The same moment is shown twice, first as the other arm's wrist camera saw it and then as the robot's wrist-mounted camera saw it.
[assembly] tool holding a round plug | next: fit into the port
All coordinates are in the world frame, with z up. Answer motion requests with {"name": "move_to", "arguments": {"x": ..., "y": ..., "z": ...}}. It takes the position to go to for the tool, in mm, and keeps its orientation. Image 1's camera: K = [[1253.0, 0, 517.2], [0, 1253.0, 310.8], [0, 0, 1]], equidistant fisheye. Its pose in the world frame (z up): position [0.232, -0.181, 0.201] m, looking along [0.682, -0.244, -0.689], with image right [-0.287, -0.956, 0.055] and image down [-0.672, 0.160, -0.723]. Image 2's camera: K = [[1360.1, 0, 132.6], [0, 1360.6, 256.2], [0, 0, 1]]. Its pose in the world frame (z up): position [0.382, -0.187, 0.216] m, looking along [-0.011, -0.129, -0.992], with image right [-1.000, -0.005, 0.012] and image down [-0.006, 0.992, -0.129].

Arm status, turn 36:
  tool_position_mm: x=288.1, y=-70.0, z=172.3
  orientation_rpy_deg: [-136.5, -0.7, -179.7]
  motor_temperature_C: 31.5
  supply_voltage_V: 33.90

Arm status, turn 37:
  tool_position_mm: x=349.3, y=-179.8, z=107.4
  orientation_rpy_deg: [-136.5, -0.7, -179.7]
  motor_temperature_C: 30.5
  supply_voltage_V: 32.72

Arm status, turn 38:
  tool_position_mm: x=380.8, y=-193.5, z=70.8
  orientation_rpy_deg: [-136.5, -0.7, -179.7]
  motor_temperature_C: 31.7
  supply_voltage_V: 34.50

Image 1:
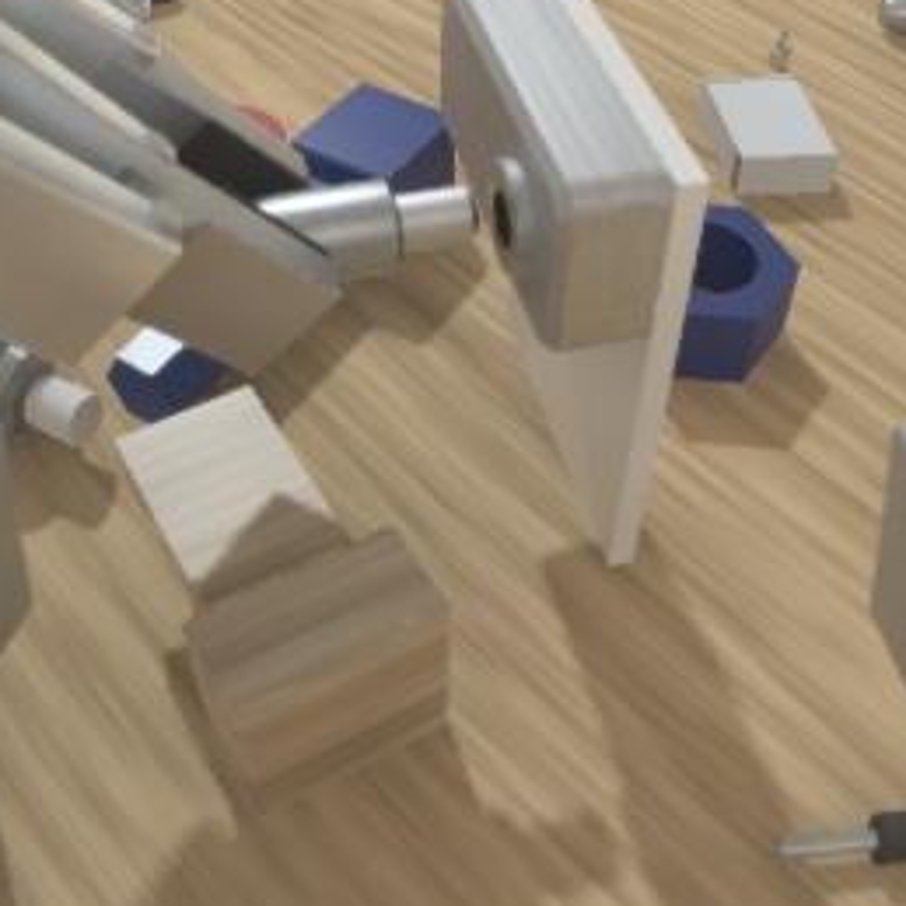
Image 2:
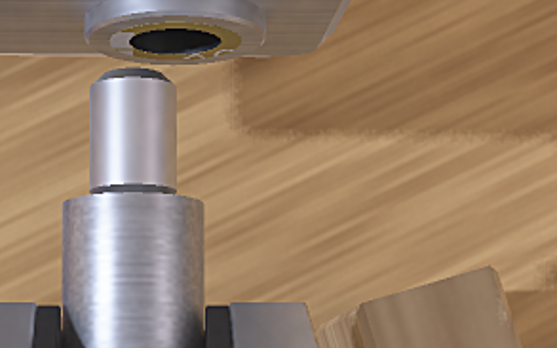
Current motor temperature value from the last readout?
31.7 C
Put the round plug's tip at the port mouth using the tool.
{"name": "move_to", "arguments": {"x": 376.3, "y": -196.8, "z": 72.3}}
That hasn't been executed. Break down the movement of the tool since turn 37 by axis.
x=31.5, y=-13.7, z=-36.6
